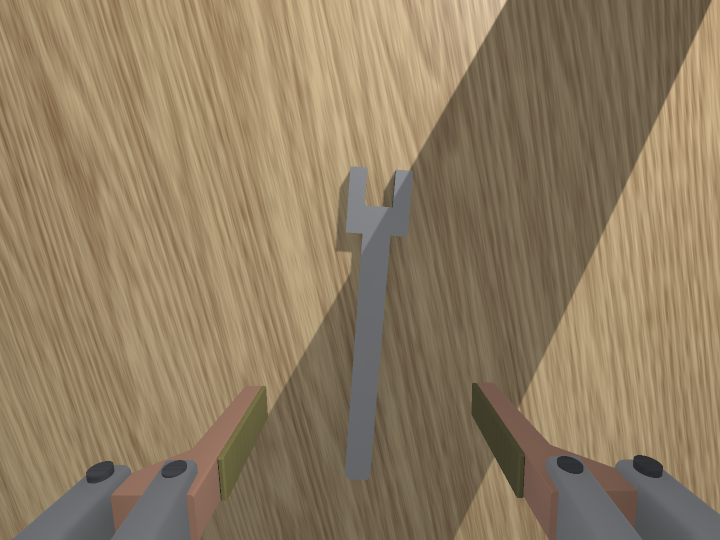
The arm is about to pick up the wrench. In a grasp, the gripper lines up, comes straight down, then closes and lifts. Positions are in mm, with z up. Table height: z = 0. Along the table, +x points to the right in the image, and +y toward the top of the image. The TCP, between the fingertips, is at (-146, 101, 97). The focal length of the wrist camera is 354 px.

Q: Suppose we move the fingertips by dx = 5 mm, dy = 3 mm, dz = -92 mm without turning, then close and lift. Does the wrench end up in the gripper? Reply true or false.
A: true

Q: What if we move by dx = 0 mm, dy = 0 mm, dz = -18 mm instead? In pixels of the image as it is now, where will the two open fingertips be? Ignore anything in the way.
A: (280, 377) and (457, 374)
